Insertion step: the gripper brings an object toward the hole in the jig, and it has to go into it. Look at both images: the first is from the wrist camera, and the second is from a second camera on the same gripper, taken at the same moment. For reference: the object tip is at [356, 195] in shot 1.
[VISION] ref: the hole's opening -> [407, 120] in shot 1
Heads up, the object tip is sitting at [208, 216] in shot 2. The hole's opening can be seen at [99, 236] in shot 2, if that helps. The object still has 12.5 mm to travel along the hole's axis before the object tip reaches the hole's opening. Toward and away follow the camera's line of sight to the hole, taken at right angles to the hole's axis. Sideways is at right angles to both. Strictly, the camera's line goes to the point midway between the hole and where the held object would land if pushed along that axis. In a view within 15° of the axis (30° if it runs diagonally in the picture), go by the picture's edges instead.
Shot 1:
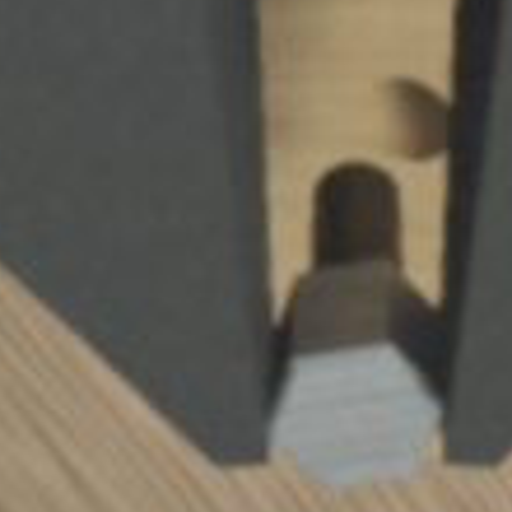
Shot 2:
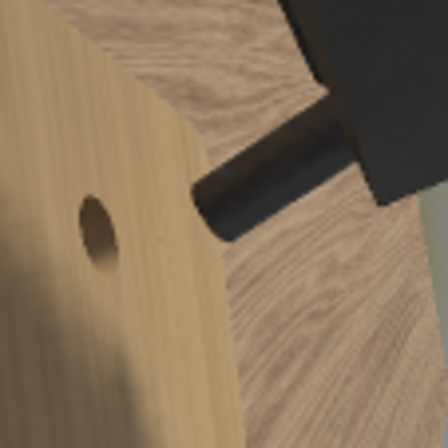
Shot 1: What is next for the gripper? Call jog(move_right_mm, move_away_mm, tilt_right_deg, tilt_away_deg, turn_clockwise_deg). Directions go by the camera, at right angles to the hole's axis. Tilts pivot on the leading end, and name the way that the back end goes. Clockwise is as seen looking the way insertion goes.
jog(-0.1, 0.1, -15, 16, 0)
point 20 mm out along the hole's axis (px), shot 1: [319, 246]
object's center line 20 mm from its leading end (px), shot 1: [356, 326]
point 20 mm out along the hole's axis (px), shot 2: [276, 205]
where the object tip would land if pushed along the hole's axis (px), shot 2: [99, 235]
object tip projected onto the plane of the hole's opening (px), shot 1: [408, 120]
